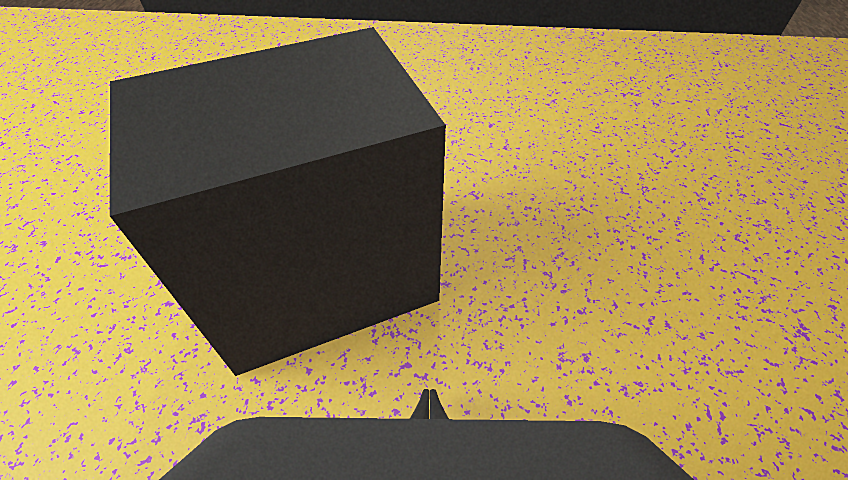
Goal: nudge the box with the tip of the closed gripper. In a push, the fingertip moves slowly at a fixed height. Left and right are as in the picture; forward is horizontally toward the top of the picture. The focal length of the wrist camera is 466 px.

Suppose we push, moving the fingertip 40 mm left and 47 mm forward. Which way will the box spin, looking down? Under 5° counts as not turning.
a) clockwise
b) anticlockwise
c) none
c
